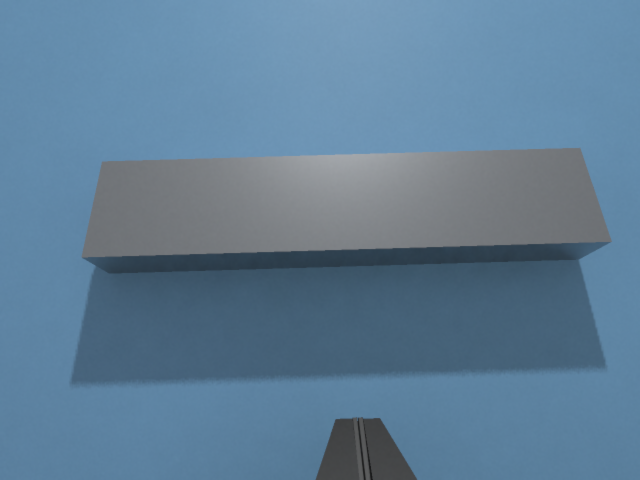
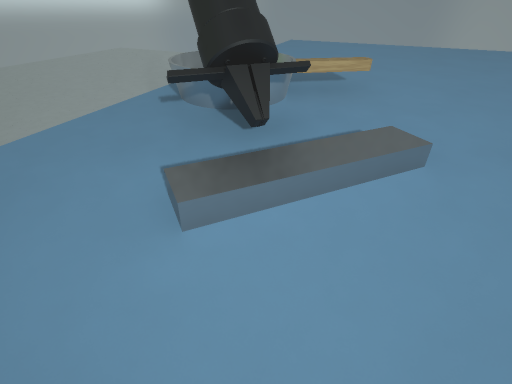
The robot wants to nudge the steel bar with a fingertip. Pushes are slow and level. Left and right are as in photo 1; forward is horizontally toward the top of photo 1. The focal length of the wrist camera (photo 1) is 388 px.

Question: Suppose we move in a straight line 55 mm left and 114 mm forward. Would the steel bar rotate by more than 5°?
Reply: Yes
